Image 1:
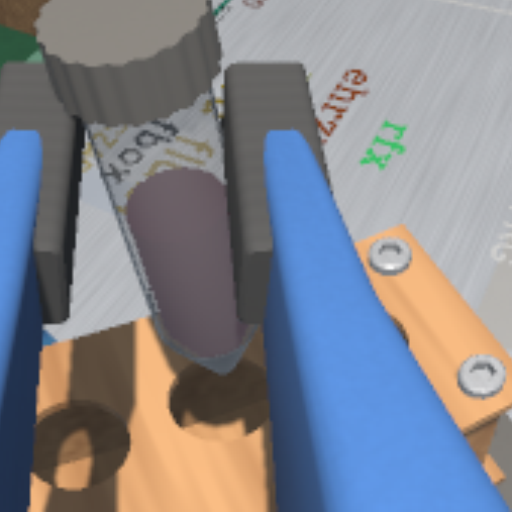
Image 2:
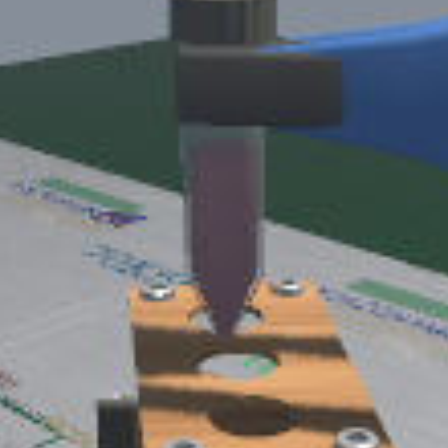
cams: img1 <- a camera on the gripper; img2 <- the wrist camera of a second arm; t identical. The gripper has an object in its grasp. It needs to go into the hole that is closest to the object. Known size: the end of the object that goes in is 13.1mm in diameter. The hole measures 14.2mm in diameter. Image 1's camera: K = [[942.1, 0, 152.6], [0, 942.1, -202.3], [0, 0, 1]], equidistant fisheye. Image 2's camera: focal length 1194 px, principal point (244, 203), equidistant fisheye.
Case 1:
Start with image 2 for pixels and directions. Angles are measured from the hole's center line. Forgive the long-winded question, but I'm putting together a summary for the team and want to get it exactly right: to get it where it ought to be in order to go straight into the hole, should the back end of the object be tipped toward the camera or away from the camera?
Away

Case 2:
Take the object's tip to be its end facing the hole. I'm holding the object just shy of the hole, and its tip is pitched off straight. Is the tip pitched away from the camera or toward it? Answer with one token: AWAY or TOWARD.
AWAY

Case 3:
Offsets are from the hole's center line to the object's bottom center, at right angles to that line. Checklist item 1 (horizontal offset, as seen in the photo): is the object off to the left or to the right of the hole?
Left

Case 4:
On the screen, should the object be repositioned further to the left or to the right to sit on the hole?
It should be repositioned further to the right.

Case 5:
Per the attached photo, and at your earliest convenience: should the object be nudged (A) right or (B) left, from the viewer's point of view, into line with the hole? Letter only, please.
A

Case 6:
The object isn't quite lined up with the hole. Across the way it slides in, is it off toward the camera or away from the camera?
away
